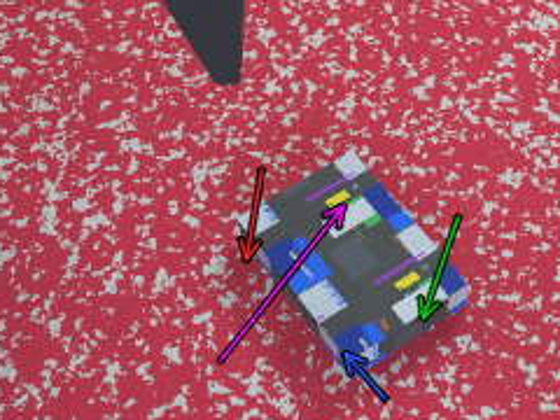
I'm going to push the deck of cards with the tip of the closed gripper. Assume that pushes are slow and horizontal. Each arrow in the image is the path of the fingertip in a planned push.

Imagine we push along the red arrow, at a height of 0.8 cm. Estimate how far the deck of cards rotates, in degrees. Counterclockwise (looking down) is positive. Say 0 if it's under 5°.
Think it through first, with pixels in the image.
The push goes from (261, 170) to (246, 259).
In the image, it goes mostly down.
The center of mass is at (351, 260).
The push's line passes left of the center of mass.
Pushing down, left of the center of mass, turns it counterclockwise.
Answer: 23
